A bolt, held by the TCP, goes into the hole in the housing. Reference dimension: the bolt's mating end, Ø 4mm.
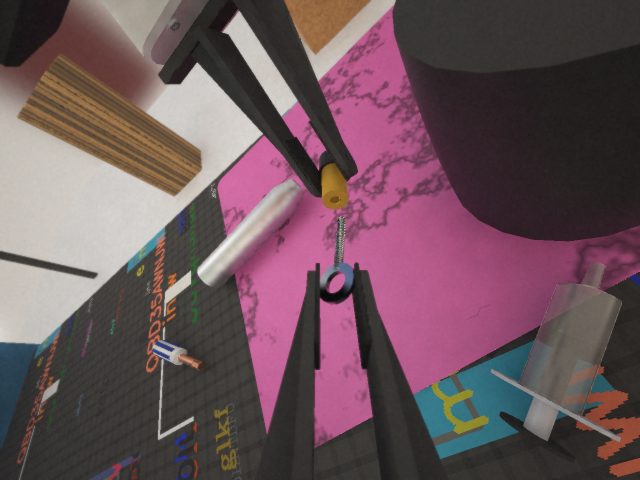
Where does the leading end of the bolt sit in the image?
[341, 218]
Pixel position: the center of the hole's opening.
[335, 200]
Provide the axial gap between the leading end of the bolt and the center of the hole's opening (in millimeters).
12
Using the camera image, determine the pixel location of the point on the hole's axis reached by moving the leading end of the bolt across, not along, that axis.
[336, 217]
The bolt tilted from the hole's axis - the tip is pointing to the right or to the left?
Right
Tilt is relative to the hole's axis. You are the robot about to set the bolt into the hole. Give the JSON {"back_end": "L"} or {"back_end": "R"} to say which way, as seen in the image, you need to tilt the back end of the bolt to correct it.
{"back_end": "R"}
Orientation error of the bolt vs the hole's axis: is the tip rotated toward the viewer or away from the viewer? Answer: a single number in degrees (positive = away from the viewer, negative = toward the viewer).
1
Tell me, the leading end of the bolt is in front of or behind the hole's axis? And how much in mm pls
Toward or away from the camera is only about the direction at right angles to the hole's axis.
1 mm behind
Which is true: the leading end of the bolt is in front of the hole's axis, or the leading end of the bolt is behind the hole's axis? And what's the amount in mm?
1 mm behind
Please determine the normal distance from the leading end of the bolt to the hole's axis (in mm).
3
